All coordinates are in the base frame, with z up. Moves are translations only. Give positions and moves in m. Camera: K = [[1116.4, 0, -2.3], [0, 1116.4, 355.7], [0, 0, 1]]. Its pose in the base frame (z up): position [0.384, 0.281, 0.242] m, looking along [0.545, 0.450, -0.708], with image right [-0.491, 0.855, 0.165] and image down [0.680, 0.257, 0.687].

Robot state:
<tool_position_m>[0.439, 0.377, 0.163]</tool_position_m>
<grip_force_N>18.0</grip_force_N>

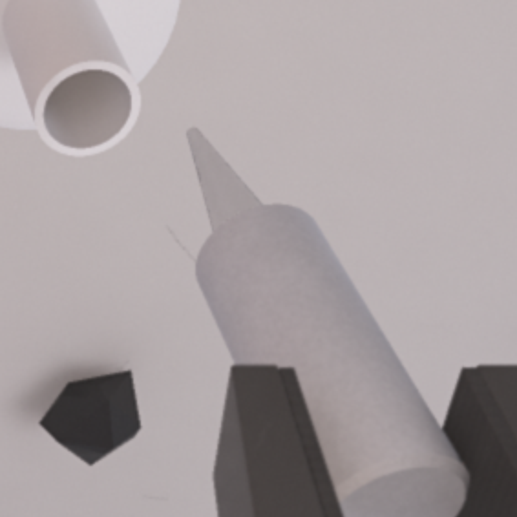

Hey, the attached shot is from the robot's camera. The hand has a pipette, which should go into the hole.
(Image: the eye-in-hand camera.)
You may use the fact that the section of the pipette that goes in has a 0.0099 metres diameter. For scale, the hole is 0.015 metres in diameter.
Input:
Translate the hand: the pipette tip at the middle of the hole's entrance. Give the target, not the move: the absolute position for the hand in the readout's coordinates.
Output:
[0.448, 0.366, 0.151]
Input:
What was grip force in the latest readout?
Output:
18.0 N
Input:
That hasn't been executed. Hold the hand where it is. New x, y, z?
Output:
[0.439, 0.377, 0.163]
